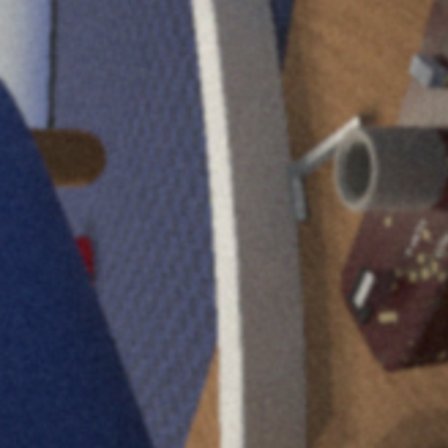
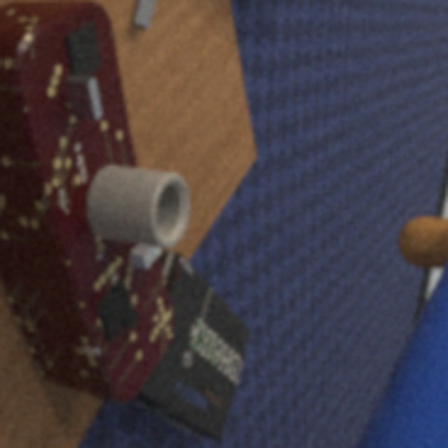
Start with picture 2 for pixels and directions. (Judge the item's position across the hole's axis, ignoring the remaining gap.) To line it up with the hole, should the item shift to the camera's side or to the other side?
the camera's side
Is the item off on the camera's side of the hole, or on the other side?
the other side
